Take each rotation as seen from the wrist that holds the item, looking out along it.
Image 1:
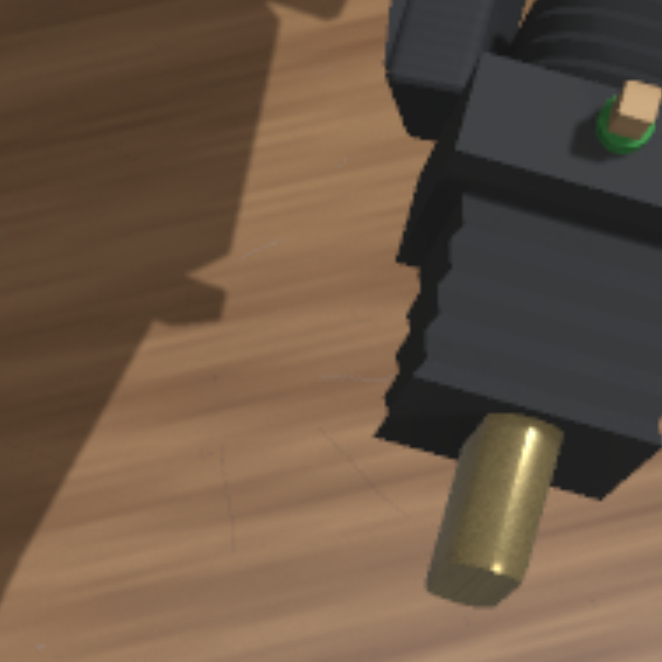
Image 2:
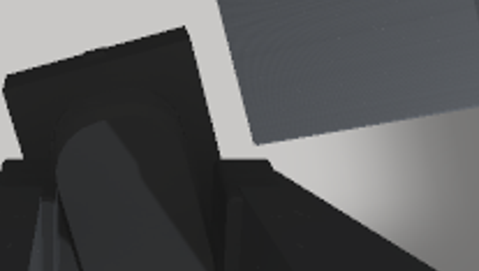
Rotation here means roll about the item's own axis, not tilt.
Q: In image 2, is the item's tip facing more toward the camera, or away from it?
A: Away

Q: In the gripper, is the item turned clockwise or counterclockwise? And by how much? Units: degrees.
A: Counterclockwise, 15.7°

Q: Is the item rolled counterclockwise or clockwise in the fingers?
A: Counterclockwise
